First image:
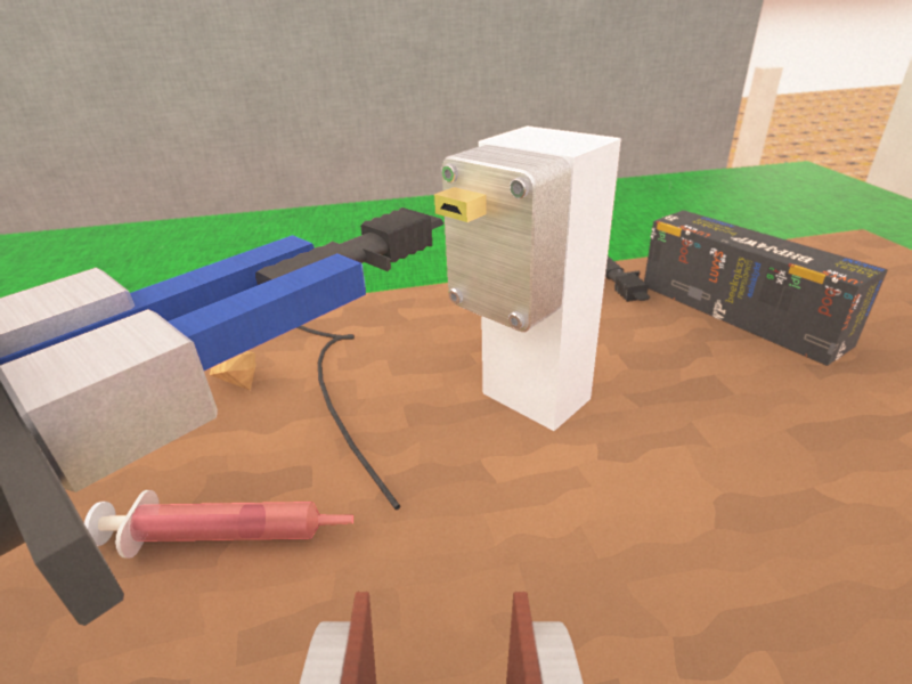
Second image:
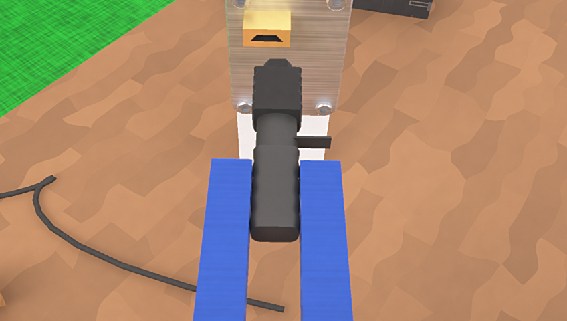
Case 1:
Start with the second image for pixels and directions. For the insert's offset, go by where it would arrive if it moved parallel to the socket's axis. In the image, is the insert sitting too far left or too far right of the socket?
Right
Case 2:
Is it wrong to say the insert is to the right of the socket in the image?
No
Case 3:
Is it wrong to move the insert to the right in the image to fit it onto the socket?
Yes
